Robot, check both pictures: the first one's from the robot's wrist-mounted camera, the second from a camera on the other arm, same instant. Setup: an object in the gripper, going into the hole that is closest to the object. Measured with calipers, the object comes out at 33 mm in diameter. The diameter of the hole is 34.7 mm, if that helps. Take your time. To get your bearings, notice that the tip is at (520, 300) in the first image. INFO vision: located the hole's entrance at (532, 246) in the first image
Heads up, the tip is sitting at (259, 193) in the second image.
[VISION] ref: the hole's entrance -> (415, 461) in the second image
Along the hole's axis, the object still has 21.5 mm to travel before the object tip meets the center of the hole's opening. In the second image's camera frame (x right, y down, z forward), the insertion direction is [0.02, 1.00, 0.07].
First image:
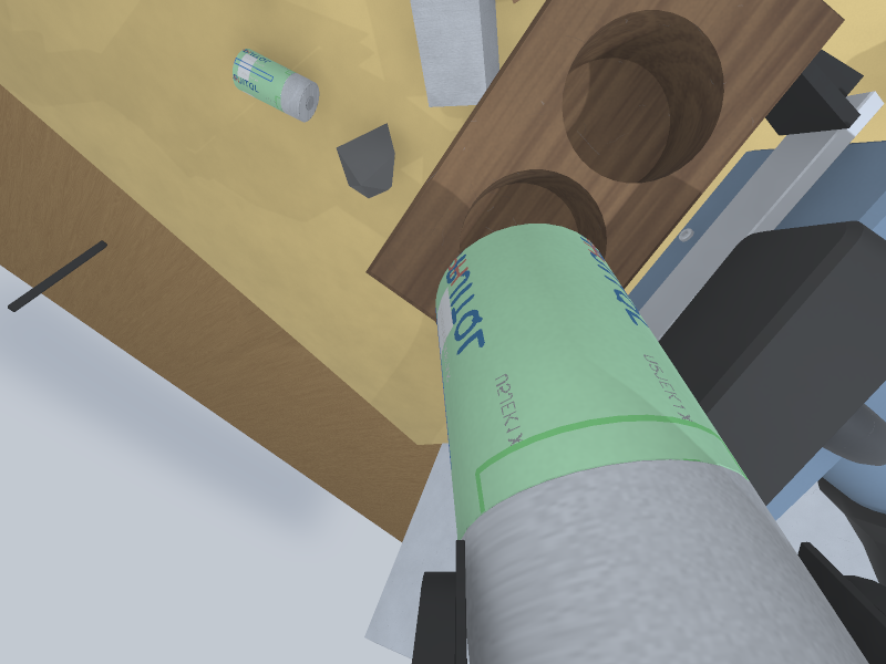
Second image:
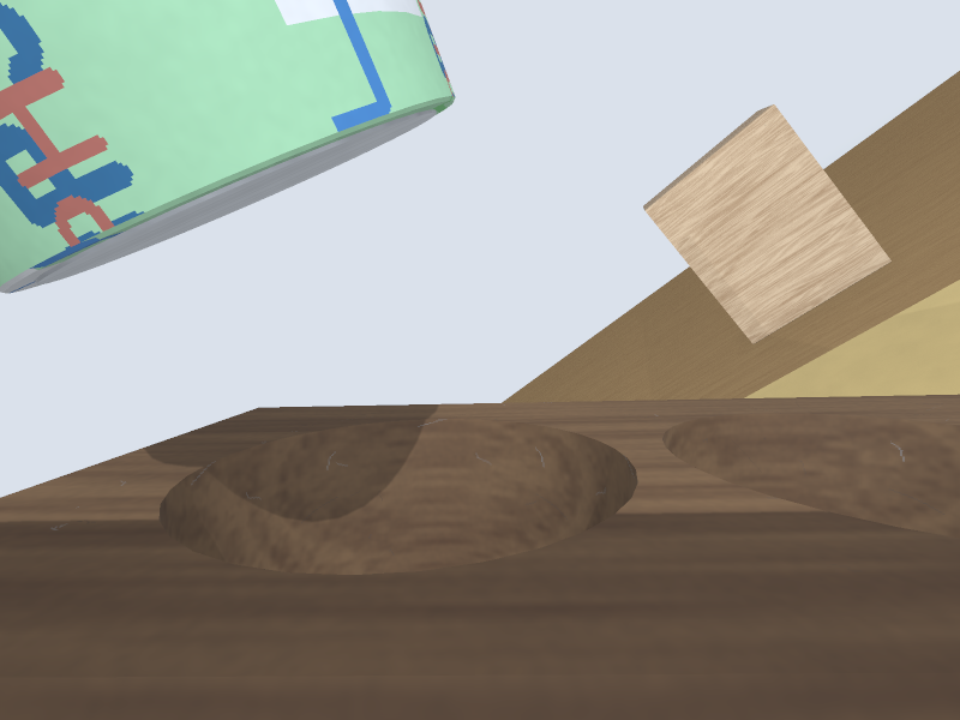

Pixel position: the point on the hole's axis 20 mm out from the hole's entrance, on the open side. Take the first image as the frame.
(549, 248)
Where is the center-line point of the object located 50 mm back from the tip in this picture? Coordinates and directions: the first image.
(619, 591)
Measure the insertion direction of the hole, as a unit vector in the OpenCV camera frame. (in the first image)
[0.04, -0.21, 0.98]
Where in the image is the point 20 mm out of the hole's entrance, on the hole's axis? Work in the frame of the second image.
(407, 213)
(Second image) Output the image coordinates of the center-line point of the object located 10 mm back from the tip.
(174, 47)
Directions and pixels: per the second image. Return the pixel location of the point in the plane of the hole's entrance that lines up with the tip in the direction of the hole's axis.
(274, 468)
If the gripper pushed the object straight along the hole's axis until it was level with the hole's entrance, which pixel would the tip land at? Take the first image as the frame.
(508, 288)
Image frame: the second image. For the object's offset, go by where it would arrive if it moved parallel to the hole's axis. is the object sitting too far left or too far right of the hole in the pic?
too far left
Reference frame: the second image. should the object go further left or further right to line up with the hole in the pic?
further right
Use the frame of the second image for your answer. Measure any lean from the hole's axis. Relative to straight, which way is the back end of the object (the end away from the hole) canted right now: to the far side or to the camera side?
Camera side
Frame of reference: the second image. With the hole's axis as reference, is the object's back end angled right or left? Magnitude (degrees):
left, 26°
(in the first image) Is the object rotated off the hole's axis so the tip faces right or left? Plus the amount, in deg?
left, 6°
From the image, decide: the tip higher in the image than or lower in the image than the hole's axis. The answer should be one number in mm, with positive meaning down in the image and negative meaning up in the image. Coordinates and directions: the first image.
+9.8
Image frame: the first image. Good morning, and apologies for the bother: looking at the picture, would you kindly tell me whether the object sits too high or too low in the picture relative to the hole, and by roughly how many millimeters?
Too low, by 9.8 mm
